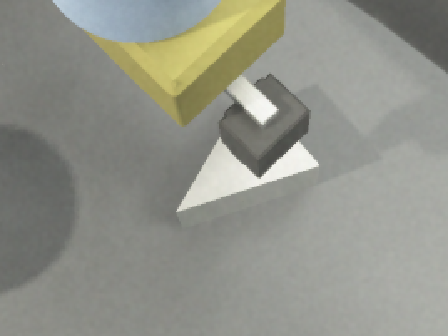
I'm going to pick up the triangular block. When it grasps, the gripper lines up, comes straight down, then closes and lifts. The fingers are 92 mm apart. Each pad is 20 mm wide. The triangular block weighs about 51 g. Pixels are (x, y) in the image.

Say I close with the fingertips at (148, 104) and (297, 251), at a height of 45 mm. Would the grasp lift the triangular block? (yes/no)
no
